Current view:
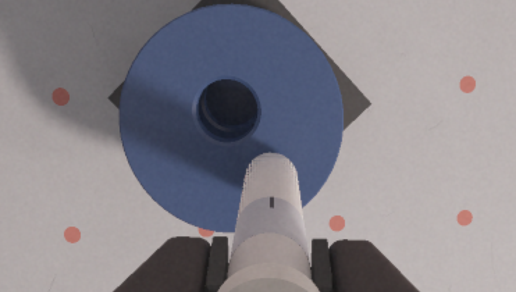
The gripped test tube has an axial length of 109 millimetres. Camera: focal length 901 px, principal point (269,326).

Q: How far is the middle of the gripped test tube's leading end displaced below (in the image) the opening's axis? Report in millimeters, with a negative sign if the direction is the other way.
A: +15
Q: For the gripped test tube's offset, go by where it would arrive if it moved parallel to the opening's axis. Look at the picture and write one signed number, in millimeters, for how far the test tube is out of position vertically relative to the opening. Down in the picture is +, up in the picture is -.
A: +15 mm
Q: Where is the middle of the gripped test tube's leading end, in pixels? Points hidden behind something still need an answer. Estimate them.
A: (271,178)
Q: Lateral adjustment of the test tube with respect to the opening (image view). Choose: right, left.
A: Left
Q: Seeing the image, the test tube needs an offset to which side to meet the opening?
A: The left
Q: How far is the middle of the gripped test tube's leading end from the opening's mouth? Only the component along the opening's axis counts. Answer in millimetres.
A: Unclear when looking along the axis: probably 0 to 20 mm. A look from the side would help.
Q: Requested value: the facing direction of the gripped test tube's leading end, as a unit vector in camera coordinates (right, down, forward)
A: [0.00, -0.33, 0.94]
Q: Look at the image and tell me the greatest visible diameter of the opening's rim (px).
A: 64
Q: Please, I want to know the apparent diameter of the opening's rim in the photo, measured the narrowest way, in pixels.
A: 61
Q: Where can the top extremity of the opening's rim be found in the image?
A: (226,79)
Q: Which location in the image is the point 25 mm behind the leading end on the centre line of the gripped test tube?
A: (270,199)
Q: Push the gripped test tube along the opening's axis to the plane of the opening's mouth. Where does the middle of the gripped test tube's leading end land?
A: (271,175)
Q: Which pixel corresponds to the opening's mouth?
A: (226,111)
